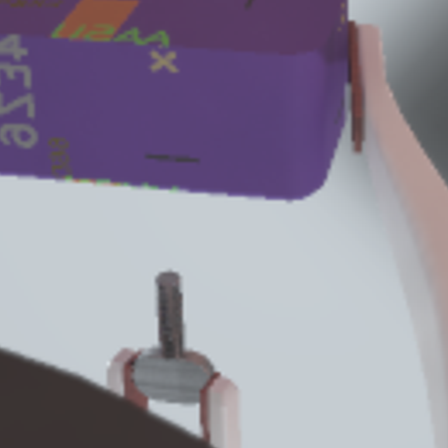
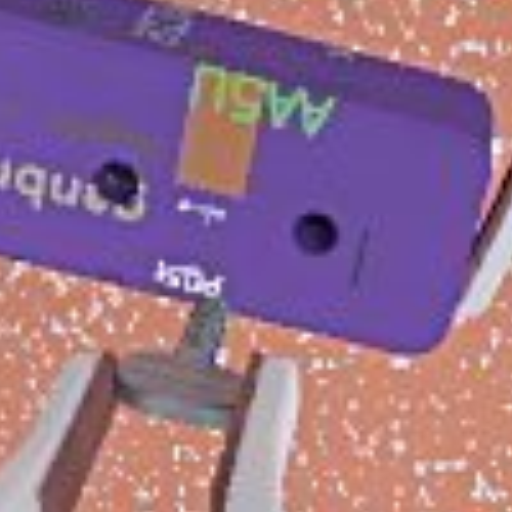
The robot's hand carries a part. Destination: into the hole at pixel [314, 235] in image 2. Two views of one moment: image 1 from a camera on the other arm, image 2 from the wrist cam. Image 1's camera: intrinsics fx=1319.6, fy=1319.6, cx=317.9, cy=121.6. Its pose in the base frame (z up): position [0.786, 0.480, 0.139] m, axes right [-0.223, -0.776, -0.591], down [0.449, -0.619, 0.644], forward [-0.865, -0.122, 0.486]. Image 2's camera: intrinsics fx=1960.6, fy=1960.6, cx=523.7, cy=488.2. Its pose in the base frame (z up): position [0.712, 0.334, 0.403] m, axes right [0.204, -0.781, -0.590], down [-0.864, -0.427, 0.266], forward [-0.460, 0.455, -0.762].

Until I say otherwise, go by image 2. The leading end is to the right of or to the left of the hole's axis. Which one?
Left
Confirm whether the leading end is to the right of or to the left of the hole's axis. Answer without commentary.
Left
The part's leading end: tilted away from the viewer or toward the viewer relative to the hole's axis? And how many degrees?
0.0 degrees
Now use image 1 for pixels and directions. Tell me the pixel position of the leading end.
(168, 277)
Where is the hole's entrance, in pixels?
(213, 140)
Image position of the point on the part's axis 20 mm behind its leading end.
(174, 383)
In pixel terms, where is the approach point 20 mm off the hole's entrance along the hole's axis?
(218, 259)
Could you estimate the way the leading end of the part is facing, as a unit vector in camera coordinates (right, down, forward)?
[0.00, -0.89, -0.46]
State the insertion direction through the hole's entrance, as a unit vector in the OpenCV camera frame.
[0.00, -0.89, -0.46]
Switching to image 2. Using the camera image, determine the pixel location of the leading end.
(211, 311)
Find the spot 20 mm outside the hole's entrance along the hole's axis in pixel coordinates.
(296, 302)
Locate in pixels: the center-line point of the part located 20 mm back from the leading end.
(181, 394)
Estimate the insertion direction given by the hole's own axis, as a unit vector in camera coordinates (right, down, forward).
[0.00, -0.47, 0.88]
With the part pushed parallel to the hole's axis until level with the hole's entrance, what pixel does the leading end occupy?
(242, 225)
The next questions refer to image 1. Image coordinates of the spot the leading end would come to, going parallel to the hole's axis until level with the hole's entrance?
(159, 132)
